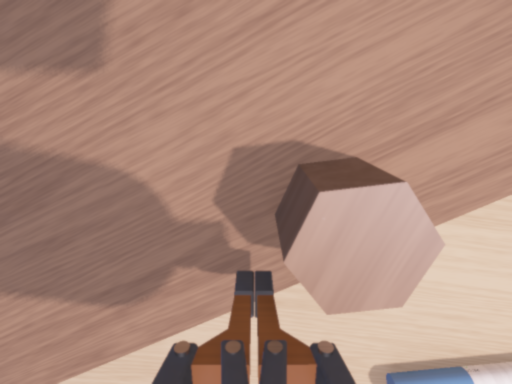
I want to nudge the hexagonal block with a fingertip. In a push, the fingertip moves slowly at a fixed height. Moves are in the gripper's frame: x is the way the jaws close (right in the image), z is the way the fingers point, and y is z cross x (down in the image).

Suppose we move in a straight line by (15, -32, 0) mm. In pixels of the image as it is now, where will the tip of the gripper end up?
(290, 216)

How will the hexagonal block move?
It slides, and turns clockwise by about 20° (seen from above).
